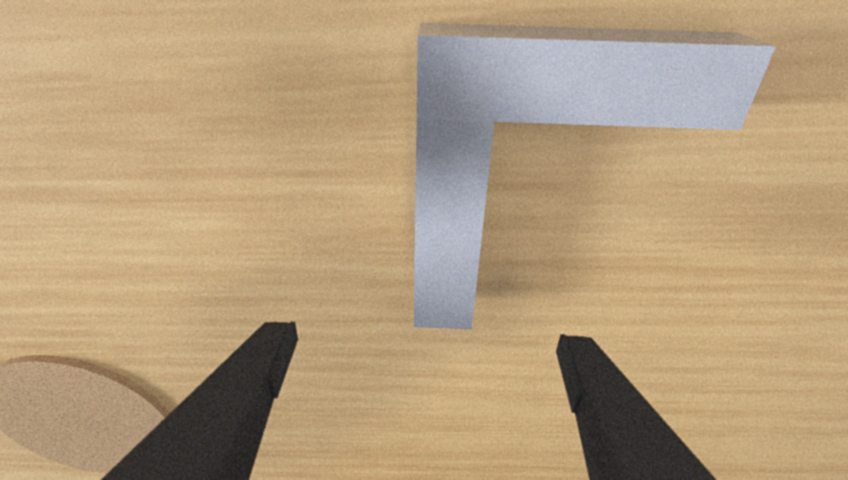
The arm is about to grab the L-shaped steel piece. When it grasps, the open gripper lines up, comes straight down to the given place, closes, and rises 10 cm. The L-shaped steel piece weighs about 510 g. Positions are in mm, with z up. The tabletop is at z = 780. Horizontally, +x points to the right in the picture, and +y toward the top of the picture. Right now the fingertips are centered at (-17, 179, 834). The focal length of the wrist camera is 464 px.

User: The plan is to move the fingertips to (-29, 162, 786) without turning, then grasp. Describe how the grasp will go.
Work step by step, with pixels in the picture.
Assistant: Open fingertips: (304, 267) and (490, 275)
Their height above the table: 6 mm
Way in: clear.
The fingers overlap it by 13 mm from their tips.
Width at the pads: 22 mm
Once gripped, the pads press on it about 10° from head-on.
Weight: about 510 g
Center of mass: (509, 153), 54 mm horizontally from the middle of where it's gripped
That's more twist than the pads can resist.
Answer: It swings in the fingers, since they grip too far from its center of mass.

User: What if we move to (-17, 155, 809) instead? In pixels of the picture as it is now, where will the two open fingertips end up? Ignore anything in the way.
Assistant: (327, 325) and (531, 335)

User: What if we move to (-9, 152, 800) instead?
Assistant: (354, 315) and (548, 324)

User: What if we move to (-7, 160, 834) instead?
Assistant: (340, 375) and (582, 387)

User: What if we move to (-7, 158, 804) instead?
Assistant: (355, 311) and (558, 320)
